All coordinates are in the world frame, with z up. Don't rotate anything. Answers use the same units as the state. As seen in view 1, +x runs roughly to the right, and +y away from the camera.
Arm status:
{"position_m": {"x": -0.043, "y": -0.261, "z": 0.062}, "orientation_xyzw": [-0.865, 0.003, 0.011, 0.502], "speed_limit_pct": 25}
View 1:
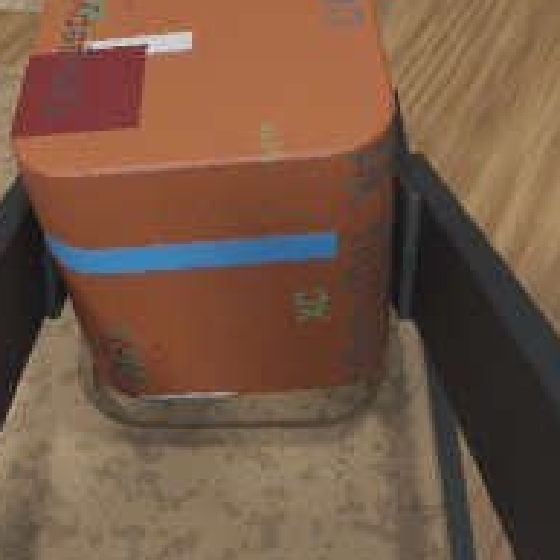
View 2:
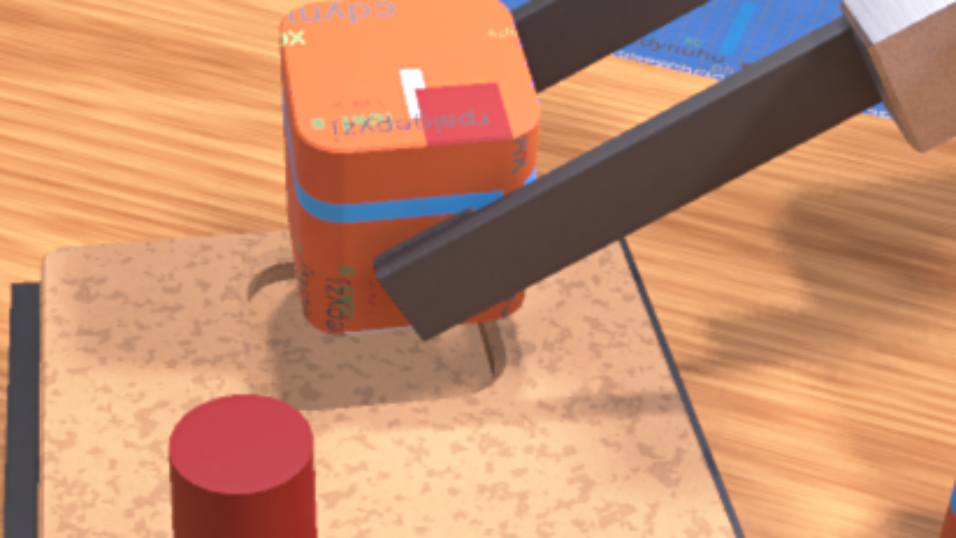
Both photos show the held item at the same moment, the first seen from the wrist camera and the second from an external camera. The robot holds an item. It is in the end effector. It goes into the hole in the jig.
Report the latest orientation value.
[-0.865, 0.003, 0.011, 0.502]
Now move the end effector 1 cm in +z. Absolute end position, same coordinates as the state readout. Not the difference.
{"x": -0.043, "y": -0.261, "z": 0.072}
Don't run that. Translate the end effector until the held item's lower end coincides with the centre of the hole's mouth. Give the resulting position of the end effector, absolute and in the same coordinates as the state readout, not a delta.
{"x": -0.044, "y": -0.255, "z": 0.048}
